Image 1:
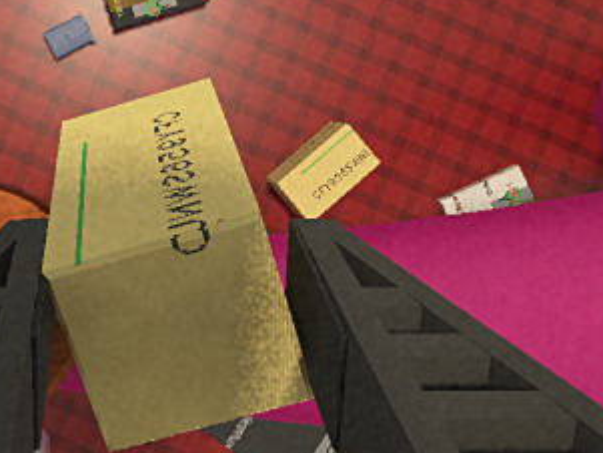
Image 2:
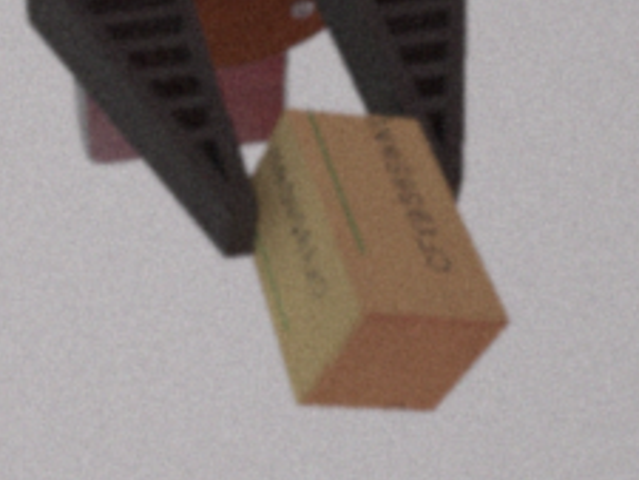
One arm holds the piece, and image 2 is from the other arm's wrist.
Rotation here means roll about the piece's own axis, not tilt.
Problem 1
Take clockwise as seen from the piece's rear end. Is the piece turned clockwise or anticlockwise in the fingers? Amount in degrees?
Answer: 18° anticlockwise
